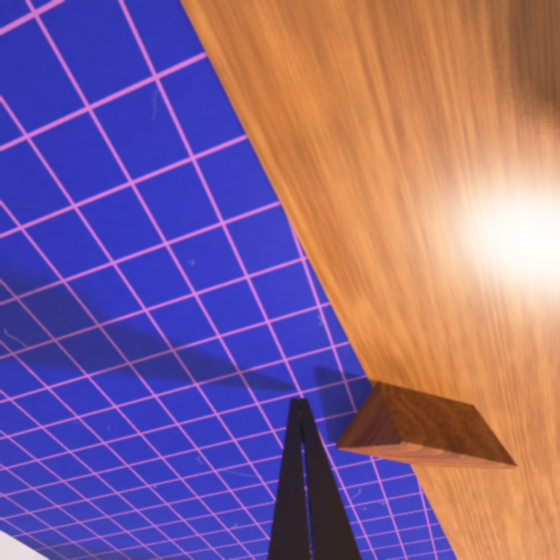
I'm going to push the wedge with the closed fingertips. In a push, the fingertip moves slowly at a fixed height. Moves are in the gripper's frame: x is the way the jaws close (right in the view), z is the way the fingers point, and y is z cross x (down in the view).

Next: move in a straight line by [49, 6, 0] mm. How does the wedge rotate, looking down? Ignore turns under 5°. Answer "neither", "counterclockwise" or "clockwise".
clockwise

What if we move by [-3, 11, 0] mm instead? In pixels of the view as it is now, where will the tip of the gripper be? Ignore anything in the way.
[291, 415]

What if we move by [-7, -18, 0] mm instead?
[285, 373]
